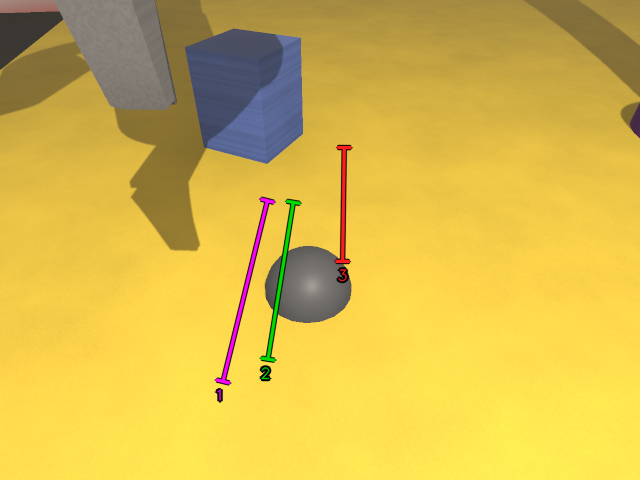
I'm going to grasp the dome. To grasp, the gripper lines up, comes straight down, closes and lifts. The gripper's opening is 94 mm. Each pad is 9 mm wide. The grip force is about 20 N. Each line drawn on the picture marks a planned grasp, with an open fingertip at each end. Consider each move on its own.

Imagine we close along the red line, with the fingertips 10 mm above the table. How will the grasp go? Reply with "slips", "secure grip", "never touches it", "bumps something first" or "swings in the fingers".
bumps something first

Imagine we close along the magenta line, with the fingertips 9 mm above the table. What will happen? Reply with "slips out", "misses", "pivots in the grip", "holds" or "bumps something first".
misses
